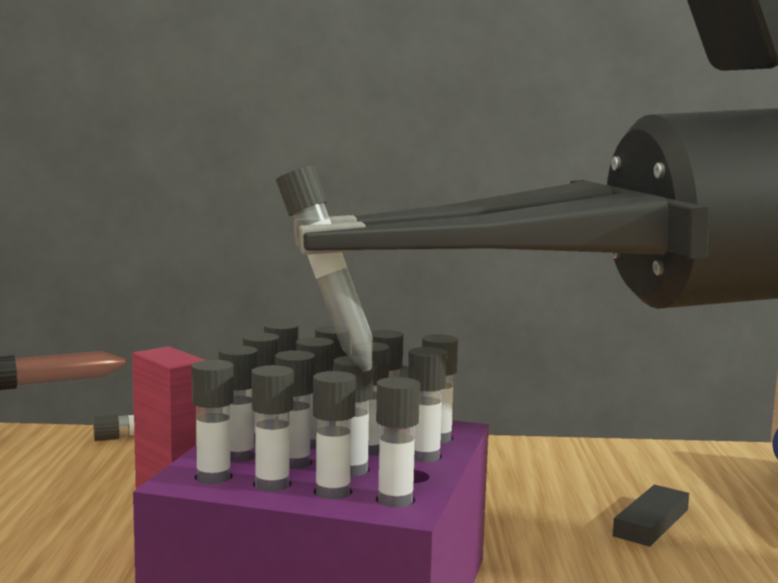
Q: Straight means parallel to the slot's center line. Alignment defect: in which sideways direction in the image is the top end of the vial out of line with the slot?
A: Left
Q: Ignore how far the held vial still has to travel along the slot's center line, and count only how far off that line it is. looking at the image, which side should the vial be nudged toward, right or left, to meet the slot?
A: right
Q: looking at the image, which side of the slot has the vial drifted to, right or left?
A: left
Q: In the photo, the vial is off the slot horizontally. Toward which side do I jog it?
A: The right side
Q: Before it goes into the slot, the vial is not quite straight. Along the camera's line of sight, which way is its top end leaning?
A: Away from the camera
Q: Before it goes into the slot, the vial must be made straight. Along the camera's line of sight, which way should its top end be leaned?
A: Toward the camera
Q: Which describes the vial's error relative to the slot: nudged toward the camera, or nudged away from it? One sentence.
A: It's nudged toward the camera.
